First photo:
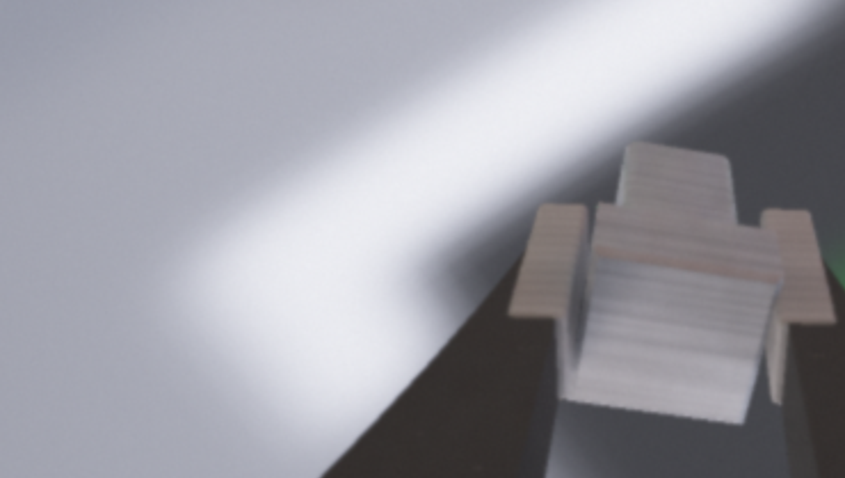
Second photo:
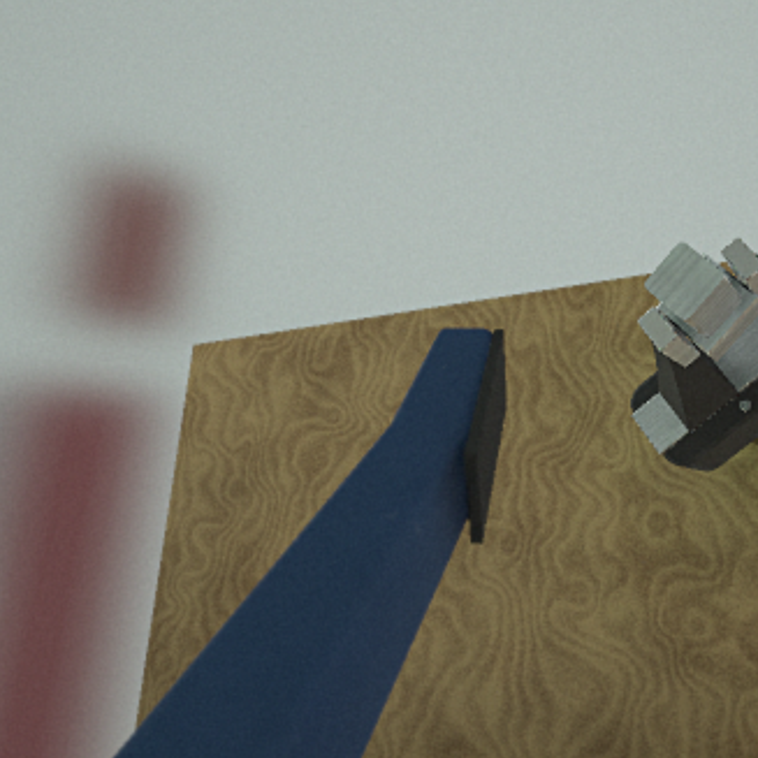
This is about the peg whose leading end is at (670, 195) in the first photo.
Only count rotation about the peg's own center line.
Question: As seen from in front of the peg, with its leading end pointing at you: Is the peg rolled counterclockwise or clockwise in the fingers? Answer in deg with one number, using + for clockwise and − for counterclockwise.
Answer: -9
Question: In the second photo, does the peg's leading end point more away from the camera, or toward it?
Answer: toward
